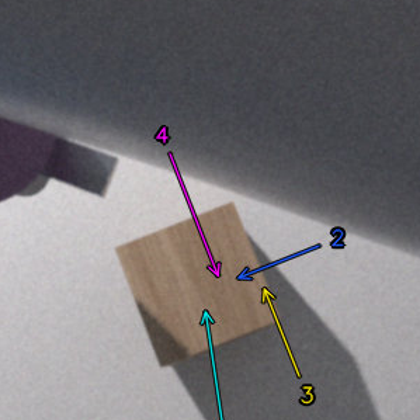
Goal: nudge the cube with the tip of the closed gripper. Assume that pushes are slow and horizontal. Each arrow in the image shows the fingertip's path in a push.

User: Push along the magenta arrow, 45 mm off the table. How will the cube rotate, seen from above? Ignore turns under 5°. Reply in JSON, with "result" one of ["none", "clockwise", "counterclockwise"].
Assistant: {"result": "clockwise"}

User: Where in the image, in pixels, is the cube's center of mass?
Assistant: (200, 288)

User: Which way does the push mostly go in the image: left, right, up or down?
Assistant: down

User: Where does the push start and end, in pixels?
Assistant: From (169, 153) to (218, 275)
